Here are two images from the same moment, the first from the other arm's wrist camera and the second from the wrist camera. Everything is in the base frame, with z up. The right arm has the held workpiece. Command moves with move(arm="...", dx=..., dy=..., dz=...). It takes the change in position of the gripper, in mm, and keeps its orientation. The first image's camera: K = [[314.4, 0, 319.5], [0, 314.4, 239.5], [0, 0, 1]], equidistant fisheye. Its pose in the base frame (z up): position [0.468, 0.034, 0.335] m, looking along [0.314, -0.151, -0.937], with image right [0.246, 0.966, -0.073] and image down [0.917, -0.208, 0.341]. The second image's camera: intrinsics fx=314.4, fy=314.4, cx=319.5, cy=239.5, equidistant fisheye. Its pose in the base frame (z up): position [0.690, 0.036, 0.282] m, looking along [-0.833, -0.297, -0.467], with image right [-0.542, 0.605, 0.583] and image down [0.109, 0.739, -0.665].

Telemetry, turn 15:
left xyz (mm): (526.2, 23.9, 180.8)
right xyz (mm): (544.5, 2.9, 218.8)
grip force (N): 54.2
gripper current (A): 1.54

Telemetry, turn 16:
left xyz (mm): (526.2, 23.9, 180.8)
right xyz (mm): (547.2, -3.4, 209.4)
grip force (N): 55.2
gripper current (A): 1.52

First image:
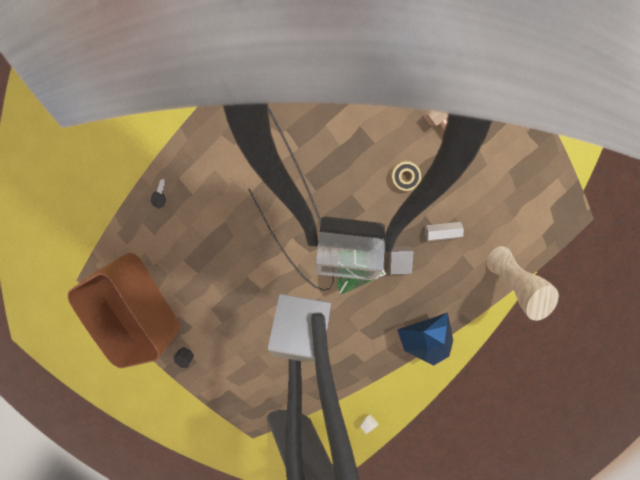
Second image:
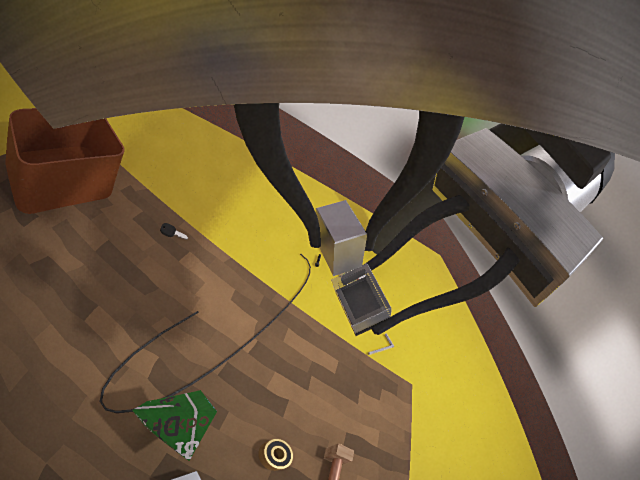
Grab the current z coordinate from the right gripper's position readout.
209.4 mm
